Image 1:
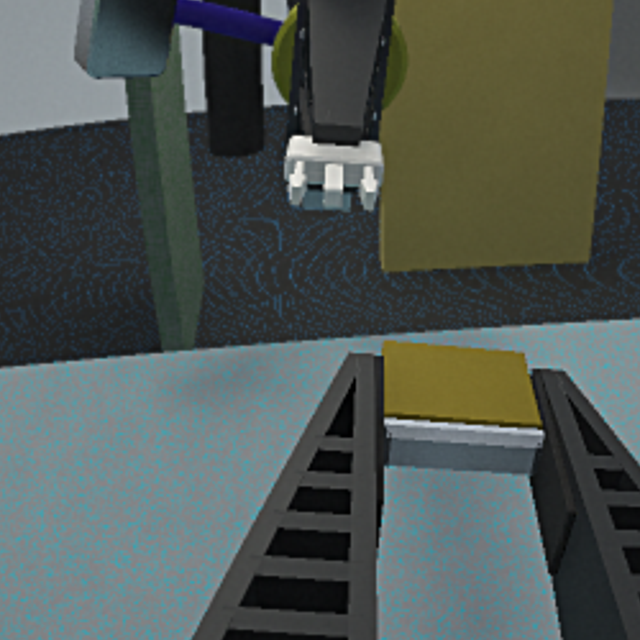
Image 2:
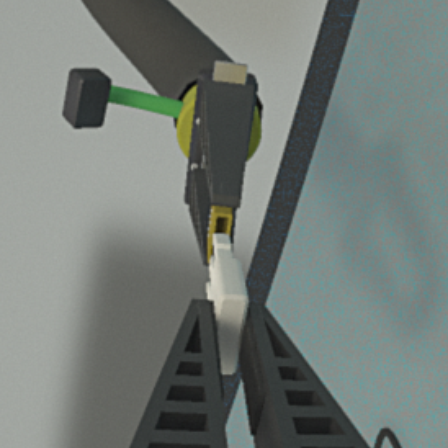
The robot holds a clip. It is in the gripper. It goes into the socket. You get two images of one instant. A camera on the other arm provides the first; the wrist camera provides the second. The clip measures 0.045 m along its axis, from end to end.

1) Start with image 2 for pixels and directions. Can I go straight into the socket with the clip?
No. Tilt the clip's back end 3° left, pivoting on its leading end. Shift the clip 0.9 mm right and 27.2 mm away from the camera. Then slide it straight in.
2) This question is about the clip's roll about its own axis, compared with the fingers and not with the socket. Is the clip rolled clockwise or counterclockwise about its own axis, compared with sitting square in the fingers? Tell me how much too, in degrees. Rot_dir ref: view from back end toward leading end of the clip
0°
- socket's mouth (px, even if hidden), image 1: (451, 365)
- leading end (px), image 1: (332, 198)
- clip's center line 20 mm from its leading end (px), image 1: (333, 174)
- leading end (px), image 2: (217, 261)
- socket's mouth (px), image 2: (219, 239)
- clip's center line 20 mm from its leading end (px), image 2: (221, 292)
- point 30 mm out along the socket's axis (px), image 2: (220, 272)
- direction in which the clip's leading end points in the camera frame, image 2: [-0.08, -0.56, 0.82]
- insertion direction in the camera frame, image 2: [-0.02, -0.59, 0.81]
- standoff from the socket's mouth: 66.8 mm
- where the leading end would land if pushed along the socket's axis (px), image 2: (216, 186)
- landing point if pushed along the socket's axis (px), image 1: (312, 332)
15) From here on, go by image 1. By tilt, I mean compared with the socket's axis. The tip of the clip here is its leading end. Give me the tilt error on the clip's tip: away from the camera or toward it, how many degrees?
Toward the camera, 3°
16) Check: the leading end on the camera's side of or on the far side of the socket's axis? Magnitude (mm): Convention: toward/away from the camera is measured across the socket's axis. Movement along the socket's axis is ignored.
camera's side, 7.3 mm
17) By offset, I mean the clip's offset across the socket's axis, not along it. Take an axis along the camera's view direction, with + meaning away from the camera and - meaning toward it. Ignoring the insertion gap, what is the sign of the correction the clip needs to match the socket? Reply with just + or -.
+
